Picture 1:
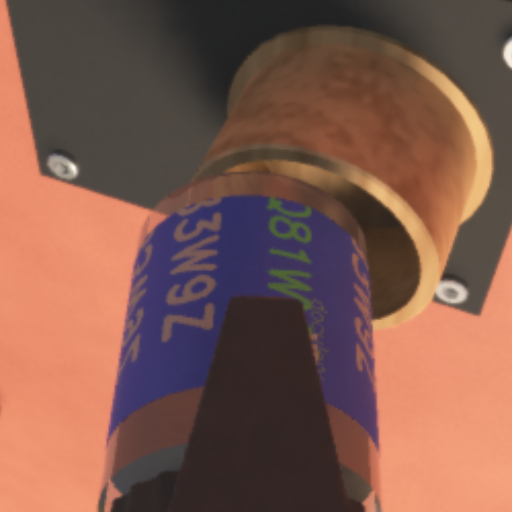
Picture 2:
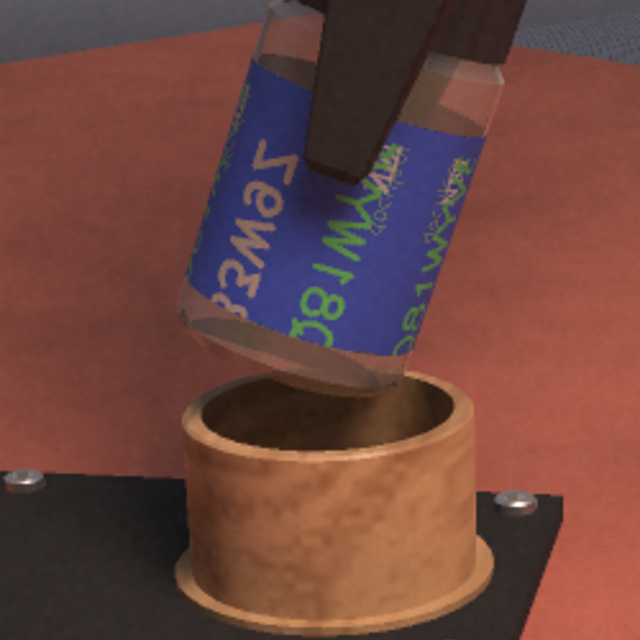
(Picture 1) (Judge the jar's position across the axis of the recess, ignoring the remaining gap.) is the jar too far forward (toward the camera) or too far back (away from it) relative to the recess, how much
too far forward, 1.8 mm

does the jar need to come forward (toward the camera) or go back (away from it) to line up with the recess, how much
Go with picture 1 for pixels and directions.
back, 1.8 mm

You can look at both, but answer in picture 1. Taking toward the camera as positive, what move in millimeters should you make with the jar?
-1.8 mm

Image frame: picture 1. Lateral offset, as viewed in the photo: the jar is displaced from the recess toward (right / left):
Left

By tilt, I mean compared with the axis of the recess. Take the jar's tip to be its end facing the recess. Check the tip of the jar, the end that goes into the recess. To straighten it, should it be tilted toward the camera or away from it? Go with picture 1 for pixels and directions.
Toward the camera

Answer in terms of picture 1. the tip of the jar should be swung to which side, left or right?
right

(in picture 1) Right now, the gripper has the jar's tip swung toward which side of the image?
Left

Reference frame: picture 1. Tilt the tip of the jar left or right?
Right
